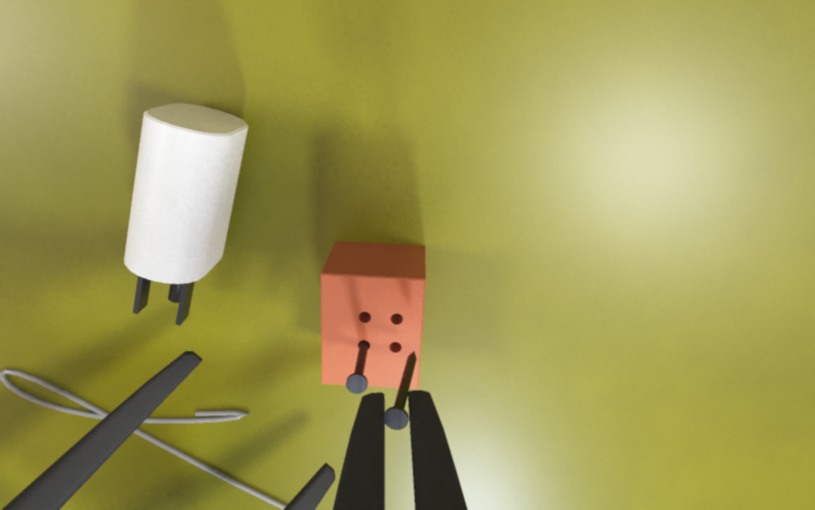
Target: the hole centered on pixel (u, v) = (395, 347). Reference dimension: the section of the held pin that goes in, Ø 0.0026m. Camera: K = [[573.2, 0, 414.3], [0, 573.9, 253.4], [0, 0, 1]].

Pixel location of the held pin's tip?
(413, 351)

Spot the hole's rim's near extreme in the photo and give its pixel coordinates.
(395, 341)

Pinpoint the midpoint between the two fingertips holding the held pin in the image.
(396, 397)

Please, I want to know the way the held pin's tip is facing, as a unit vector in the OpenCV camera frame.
[0.13, -0.34, 0.93]

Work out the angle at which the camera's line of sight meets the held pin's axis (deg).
31

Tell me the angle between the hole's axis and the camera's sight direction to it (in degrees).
29

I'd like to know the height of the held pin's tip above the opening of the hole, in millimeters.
8.4

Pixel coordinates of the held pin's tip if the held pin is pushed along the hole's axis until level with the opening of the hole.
(414, 337)

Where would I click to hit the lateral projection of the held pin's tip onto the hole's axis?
(394, 362)

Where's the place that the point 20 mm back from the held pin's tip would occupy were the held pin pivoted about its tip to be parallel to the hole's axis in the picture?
(412, 392)

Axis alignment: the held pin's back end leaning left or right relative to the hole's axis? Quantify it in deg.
7 degrees left

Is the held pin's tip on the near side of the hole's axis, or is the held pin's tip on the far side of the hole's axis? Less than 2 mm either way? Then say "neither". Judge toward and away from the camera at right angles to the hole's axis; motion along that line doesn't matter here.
Near side

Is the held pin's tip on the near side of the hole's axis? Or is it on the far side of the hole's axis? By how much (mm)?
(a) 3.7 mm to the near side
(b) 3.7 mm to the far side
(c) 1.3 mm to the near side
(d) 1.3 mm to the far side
a
